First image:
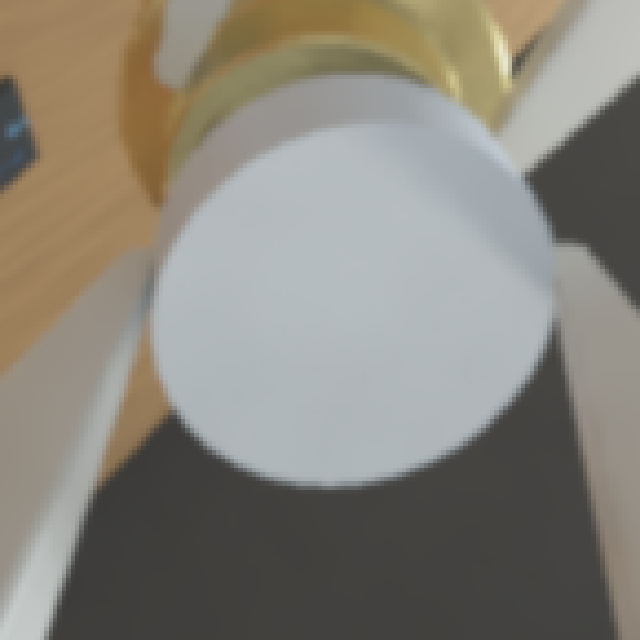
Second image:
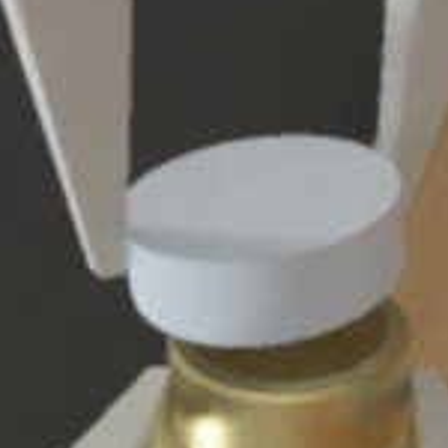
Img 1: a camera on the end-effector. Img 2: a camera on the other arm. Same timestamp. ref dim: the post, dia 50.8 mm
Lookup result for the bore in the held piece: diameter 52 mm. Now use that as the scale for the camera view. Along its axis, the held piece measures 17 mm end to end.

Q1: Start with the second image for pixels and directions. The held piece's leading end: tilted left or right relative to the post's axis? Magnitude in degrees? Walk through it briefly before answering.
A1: Leading end at [270, 262]
10 mm back along its center line: [264, 219]
If it were straight, that would be at [268, 217]
The difference has a component of 4.5 px left
At about 4.98 px/mm, that's 4.5 / 4.98 = 0.9 mm
Its tail end leans asin(0.9 / 10) = 5° that way, so its leading end points right
=> Right, 5°

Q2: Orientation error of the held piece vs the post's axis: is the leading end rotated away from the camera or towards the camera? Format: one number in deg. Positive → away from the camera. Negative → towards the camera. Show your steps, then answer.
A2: If it were straight, the held piece would be seen about 63° from end-on
It's seen about 59° from end-on
Its tail end leans 63 - 59 = 4° towards the camera, so its leading end points away from the camera
=> +4

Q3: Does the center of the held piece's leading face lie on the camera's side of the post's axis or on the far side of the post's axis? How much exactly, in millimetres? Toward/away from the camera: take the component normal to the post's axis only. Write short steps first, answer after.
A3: The second image: leading end at [270, 262], post at [290, 321]
The first image: leading end at [343, 245], post at [320, 183]
Let g be the gap along the axis, d the offset away from the second image's camera, and s the offset to the right in the second image
s ≈ -3.9 mm
In the second image it looks 12.1 mm out along the axis: 0.85 g + 0.52 d + 0.01 s = 12.1
In the first image it looks 9.2 mm out along the axis: 0.5 g + 0.77 d - 0.39 s = 9.2
Solving: g = 13.6 mm, d = 1.2 mm
=> Far side, 1.2 mm

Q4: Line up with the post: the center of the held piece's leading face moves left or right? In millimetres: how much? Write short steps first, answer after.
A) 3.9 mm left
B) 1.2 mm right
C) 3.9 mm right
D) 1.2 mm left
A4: Leading end at [270, 262], post at [290, 321]
Gap along the axis ≈ 13.3 mm
Pushed straight on, it lands at [271, 319]
Its miss has a component of 18.7 px left
Scale that way ≈ 4.75 px/mm
Offset = 18.7 / 4.75 = 3.9 mm
=> C
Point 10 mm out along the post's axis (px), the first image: [322, 217]
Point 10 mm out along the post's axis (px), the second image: [289, 279]
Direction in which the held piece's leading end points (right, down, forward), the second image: [0.09, 0.92, 0.38]
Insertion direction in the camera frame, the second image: [0.00, 0.95, 0.31]
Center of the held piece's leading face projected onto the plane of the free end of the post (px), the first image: [339, 198]

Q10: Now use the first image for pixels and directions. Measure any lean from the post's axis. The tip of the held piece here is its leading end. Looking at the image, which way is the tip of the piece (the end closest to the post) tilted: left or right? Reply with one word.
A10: left
